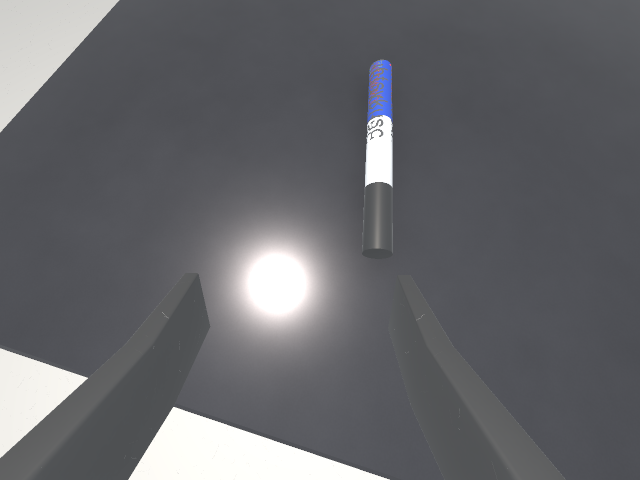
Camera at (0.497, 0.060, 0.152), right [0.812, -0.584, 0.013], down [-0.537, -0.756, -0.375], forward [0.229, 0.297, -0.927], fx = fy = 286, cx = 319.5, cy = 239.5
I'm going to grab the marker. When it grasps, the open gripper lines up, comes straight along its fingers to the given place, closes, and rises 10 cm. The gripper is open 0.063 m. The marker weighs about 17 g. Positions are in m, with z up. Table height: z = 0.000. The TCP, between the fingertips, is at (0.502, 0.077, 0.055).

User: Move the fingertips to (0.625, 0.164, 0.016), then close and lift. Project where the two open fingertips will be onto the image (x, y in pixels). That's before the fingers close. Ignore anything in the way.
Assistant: (335, 90) and (431, 92)

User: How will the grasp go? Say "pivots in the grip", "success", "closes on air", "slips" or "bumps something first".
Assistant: success
